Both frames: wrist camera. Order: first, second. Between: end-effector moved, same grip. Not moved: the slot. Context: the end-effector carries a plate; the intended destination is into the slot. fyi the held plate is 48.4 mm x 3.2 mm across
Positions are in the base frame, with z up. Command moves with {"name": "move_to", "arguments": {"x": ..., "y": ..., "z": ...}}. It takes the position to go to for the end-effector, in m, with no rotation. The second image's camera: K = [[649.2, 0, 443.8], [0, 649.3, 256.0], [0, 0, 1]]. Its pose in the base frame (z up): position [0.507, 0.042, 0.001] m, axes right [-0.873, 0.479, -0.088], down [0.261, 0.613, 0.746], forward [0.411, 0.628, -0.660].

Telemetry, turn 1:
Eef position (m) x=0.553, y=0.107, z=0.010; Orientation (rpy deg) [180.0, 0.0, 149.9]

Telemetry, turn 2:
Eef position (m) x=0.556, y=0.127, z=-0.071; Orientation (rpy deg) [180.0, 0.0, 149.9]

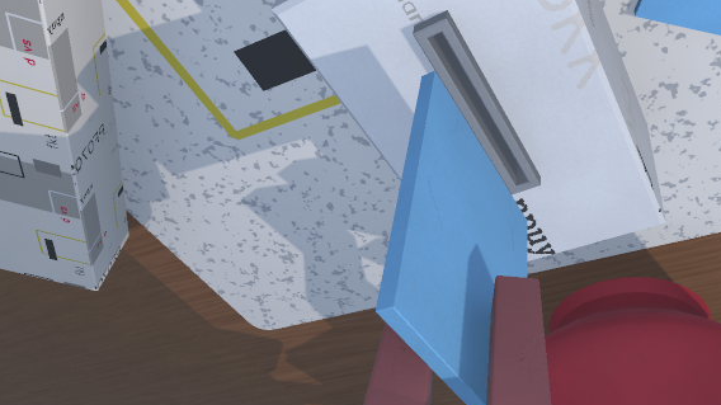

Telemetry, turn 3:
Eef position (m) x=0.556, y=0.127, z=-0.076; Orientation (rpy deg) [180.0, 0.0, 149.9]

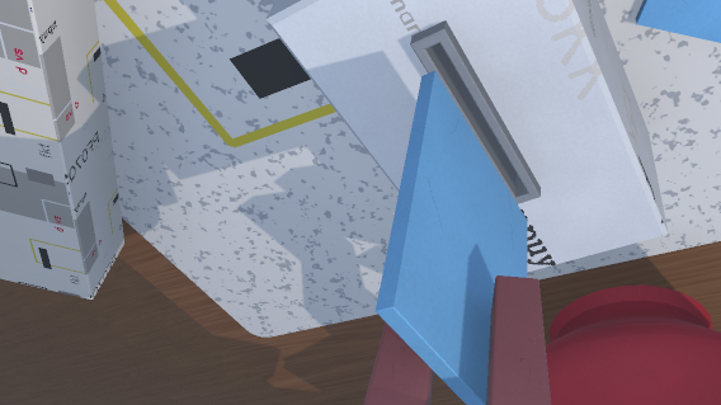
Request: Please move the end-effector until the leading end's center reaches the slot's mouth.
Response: {"name": "move_to", "arguments": {"x": 0.556, "y": 0.127, "z": -0.086}}

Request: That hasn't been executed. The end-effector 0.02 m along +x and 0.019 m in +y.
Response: {"name": "move_to", "arguments": {"x": 0.576, "y": 0.146, "z": -0.076}}

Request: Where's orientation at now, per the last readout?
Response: [180.0, 0.0, 149.9]
